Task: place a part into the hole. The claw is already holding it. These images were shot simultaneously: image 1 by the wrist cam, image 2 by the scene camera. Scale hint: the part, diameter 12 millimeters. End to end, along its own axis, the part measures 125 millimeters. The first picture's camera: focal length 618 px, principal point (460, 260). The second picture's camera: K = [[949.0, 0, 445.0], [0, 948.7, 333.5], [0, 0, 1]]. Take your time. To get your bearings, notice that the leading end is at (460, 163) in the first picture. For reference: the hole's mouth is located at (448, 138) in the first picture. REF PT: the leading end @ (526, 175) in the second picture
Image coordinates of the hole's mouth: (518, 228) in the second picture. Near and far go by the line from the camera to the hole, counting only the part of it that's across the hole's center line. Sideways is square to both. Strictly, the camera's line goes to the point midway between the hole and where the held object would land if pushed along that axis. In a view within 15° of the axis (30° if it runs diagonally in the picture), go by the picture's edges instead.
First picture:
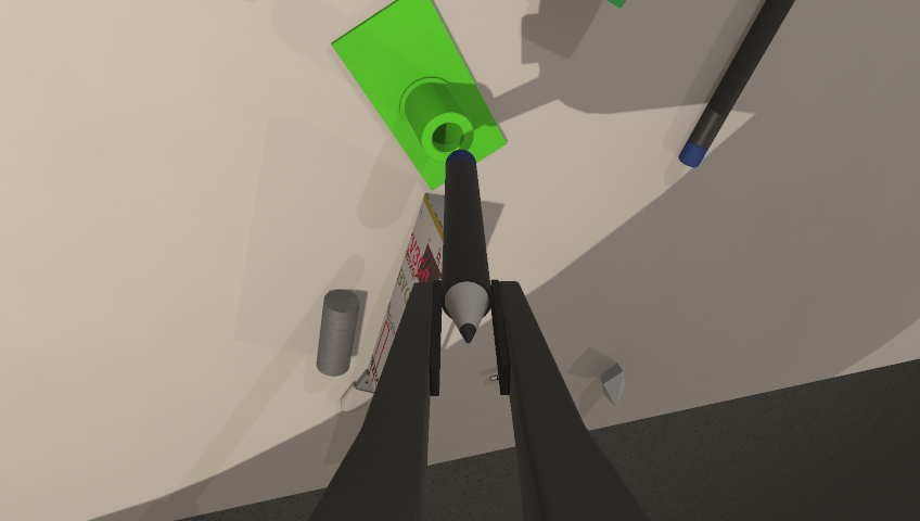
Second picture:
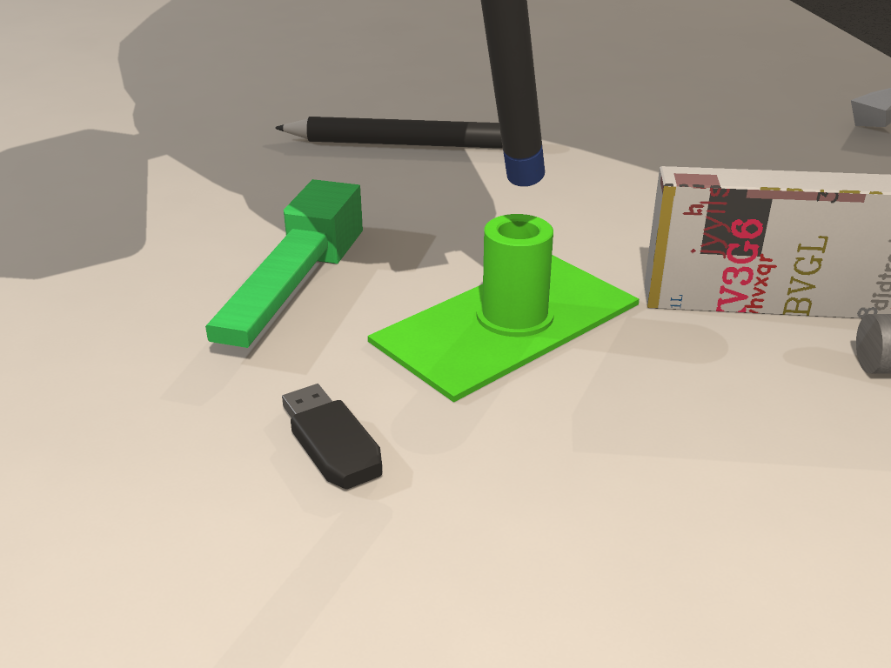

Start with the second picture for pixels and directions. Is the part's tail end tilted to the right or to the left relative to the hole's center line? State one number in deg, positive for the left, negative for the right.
7

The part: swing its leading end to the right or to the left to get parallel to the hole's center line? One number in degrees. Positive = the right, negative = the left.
-7

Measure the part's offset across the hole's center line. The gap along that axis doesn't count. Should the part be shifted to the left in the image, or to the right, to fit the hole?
It should be shifted to the left.

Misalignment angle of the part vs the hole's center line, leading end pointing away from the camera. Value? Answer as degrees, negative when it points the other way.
19
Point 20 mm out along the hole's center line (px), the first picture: (462, 161)
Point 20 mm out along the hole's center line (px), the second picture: (521, 171)
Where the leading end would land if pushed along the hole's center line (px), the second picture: (523, 228)
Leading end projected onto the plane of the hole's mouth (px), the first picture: (447, 141)
